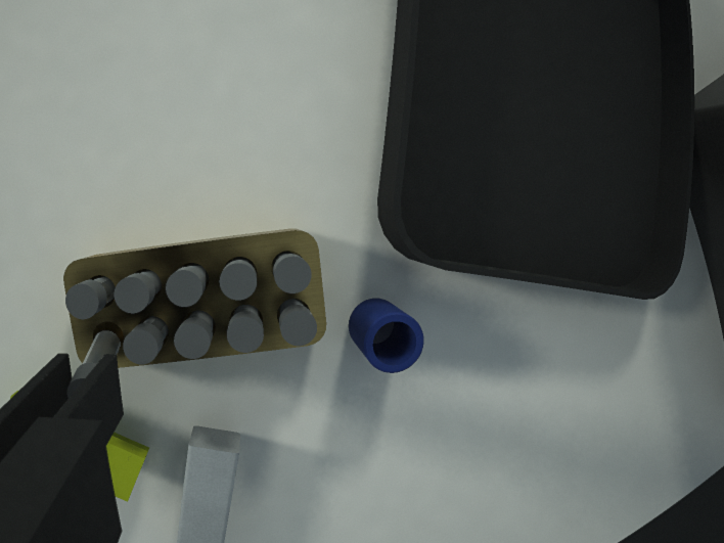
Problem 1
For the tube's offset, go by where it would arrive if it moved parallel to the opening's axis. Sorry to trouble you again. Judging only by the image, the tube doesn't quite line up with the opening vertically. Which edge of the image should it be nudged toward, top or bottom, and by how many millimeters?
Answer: Top, 1.0 mm

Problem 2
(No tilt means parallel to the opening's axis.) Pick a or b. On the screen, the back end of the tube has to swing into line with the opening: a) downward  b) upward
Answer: b

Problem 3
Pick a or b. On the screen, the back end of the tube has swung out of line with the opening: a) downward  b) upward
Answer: a

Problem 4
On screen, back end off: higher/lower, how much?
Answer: Lower, 11°

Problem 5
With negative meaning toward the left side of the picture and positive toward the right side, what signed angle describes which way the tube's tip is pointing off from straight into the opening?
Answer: -4°
